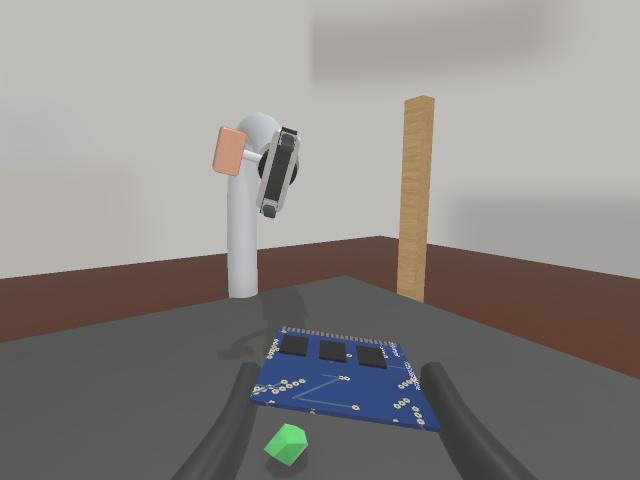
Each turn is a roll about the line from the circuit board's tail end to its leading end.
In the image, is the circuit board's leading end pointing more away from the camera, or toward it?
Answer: Away
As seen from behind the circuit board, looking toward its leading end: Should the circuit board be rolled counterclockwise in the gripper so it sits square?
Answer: Yes
